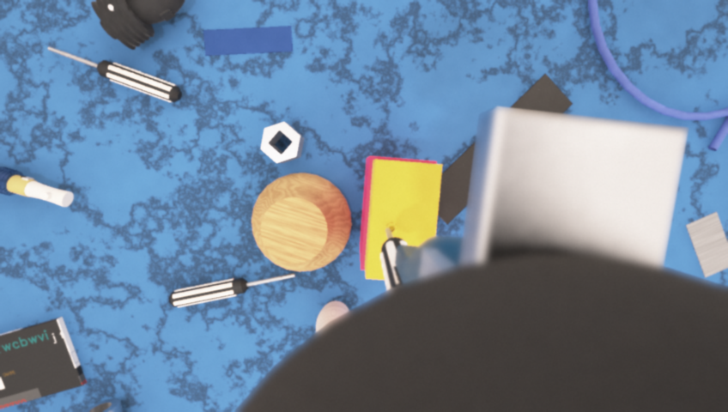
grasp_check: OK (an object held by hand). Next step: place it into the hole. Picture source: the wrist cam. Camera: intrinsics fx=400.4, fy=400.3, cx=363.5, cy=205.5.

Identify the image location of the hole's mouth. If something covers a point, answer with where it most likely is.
(391, 229)
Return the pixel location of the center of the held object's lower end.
(387, 230)
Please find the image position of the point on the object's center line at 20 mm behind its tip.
(390, 239)
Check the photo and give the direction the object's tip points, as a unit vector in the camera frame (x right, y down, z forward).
[-0.02, -0.16, 0.99]
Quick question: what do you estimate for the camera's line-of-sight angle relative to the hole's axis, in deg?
10 degrees
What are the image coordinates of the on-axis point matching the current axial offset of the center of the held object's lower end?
(391, 229)
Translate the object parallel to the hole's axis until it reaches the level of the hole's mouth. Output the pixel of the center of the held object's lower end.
(387, 229)
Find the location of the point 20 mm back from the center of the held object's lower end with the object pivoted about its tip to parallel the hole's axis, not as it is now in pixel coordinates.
(391, 236)
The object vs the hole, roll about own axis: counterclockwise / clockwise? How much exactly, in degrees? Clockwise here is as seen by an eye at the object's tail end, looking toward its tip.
Can't tell exactly from this view: probably between 15 degrees clockwise and 27 degrees counterclockwise. I'd look again from closer, or from another side.
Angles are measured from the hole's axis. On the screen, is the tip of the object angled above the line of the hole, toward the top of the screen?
Yes
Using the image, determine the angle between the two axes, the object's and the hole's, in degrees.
3 degrees
